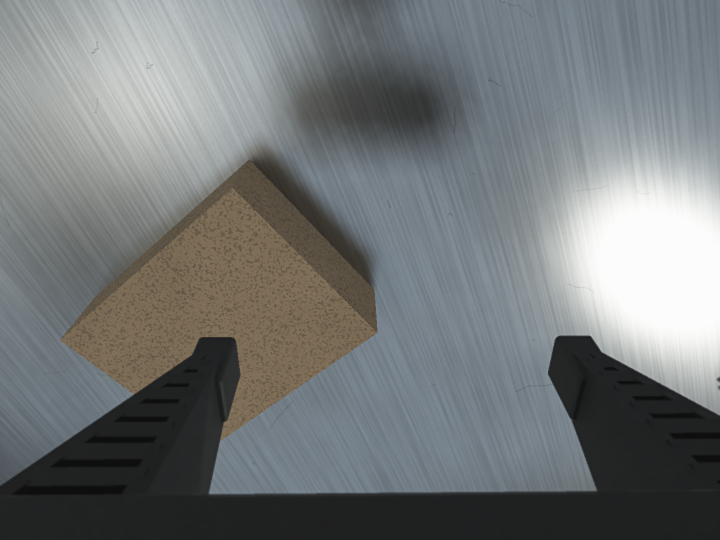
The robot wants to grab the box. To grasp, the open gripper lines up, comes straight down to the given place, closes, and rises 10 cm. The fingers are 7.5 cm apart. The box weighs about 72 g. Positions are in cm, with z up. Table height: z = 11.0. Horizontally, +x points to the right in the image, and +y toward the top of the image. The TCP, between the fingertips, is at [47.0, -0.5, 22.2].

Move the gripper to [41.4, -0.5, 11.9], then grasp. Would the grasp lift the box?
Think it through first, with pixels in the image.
Open fingertips: [149, 203] and [332, 203]
Their height above the table: 0.9 cm
Way in: clear.
The fingers overlap it by 2.6 cm from their tips.
They meet a corner or a slope.
That's too steep for friction to hold.
Answer: No.
